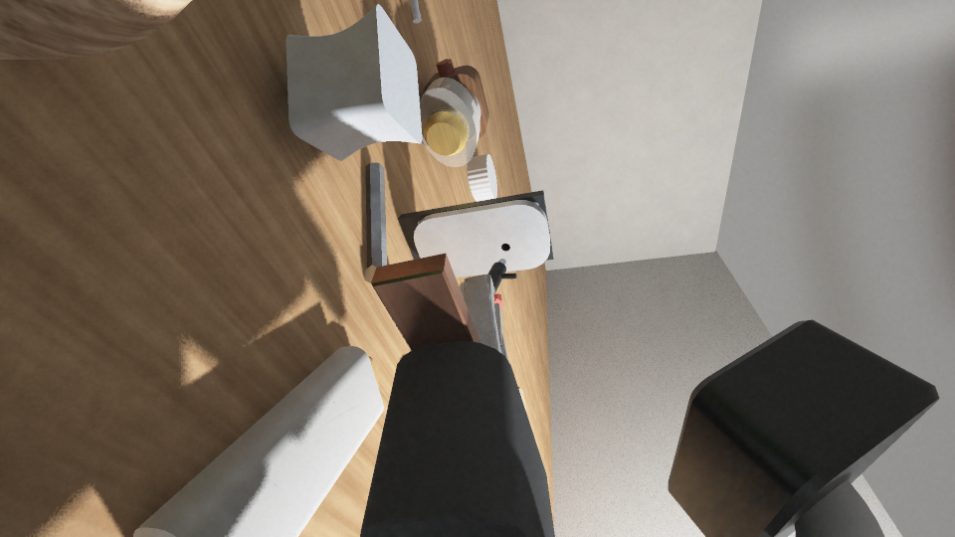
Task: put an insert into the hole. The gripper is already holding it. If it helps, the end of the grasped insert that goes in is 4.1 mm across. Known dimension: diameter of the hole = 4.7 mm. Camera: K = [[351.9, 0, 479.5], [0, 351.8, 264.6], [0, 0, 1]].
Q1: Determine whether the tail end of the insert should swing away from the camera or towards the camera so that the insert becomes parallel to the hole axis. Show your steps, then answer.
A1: Tip at x=502, y=261
10 mm back along its center line: x=498, y=270
If it were straight, that would be at x=500, y=272
The difference has a component of 1.2 px towards the camera
At about 1.63 px/mm, that's 1.2 / 1.63 = 0.7 mm
Its tail end leans asin(0.7 / 10) = 4° that way, so its tip points away from the camera
Answer: away
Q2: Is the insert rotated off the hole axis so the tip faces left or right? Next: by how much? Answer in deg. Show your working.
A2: Tip at x=502, y=261
10 mm back along its center line: x=498, y=270
If it were straight, that would be at x=500, y=272
The difference has a component of 3.2 px left
At about 1.99 px/mm, that's 3.2 / 1.99 = 1.6 mm
Its tail end leans asin(1.6 / 10) = 9° that way, so its tip points right
Answer: right, 9°
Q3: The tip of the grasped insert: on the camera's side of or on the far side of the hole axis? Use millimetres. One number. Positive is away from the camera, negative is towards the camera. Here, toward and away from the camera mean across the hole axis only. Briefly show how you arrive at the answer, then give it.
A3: Tip at x=502, y=261, hole at x=505, y=247
Gap along the axis ≈ 17.5 mm
Pushed straight in, it lands at x=505, y=245
Its miss has a component of 2.1 px towards the camera
Scale that way ≈ 1.51 px/mm
Offset = 2.1 / 1.51 = 1.4 mm
Answer: -1.4
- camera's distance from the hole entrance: 20.1 cm
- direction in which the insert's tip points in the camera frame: [0.29, -0.46, 0.84]
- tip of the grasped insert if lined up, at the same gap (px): x=502, y=264
